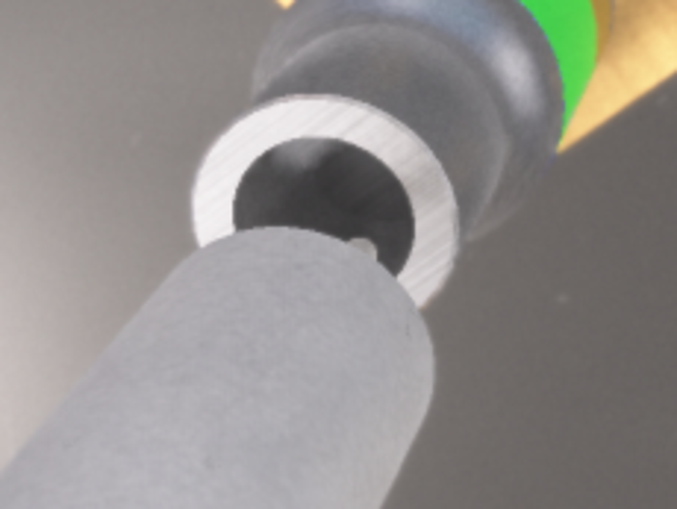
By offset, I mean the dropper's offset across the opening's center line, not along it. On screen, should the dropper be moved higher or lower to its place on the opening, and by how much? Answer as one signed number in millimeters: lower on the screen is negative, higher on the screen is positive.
+0.7 mm
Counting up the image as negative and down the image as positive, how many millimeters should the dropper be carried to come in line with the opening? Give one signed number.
-0.7 mm
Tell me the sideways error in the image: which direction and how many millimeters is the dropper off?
Right, 4.1 mm
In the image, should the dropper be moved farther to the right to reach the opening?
No
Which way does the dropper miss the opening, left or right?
right
